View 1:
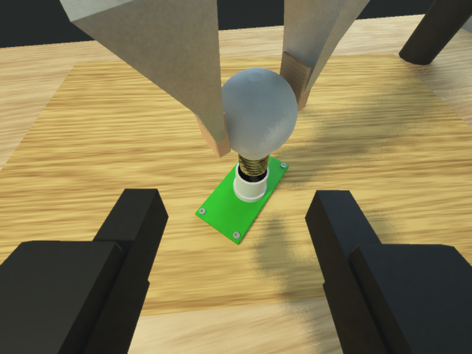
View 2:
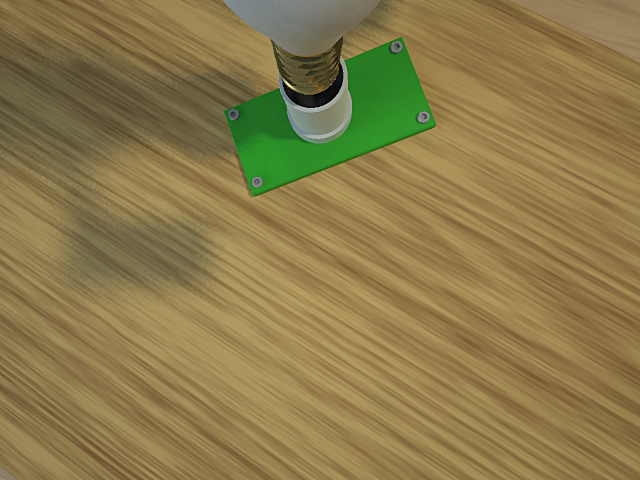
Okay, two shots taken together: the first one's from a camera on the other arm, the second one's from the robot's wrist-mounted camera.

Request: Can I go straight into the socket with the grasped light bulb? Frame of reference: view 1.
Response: Not yet. Swing the grasped light bulb's top 4.1° to the right and 4.5° further from the camera, pivoting on its leading end. Then guide it straight in.
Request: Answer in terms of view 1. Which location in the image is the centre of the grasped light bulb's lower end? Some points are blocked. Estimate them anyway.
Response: (253, 164)
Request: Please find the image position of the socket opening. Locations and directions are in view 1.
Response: (252, 169)
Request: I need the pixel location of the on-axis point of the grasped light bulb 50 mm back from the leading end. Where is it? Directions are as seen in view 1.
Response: (254, 123)
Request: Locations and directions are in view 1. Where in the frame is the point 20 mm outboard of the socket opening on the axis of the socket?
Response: (254, 156)
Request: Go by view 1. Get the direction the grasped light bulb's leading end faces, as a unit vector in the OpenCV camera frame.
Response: [0.07, 0.47, 0.88]
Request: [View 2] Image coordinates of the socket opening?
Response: (312, 77)
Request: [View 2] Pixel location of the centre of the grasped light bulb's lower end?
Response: (308, 65)
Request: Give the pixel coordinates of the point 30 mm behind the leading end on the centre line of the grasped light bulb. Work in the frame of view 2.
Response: (305, 6)
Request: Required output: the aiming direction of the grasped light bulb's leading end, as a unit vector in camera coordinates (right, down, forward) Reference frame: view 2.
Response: [0.00, 0.03, 1.00]
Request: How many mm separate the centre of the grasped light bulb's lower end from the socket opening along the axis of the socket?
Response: 8.8 mm
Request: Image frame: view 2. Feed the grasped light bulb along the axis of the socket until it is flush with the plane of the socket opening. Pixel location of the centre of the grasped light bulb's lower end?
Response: (311, 77)
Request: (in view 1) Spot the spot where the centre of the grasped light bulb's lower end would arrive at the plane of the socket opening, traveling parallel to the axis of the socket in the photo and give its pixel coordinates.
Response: (252, 169)
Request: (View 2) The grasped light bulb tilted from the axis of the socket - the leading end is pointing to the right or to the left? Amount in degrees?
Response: left, 6.0°
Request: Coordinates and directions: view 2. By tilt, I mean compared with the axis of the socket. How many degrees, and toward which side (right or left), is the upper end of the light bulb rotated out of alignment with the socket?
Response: 6.0° to the right
